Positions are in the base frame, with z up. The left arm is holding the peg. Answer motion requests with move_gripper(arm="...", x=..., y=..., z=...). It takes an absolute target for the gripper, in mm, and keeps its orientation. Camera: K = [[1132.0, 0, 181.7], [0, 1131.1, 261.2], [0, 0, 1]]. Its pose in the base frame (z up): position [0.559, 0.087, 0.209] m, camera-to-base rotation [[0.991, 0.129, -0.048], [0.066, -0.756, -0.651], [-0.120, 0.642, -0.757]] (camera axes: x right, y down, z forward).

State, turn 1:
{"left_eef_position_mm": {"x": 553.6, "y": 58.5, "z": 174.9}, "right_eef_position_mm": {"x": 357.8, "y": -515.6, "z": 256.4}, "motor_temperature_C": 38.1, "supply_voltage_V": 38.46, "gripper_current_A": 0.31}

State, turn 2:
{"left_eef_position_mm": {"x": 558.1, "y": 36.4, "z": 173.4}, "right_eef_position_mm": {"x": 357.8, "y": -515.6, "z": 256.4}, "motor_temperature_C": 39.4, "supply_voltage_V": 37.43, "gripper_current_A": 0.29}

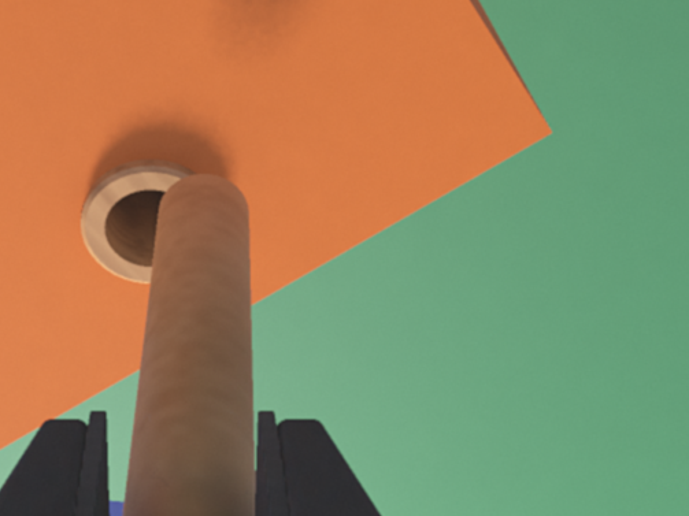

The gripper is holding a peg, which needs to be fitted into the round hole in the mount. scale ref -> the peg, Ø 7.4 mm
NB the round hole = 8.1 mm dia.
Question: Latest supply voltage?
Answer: 37.43 V
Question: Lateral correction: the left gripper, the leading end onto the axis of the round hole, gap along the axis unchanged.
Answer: move_gripper(arm="left", x=554.0, y=31.6, z=174.3)
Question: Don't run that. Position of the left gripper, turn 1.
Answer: {"x": 553.6, "y": 58.5, "z": 174.9}
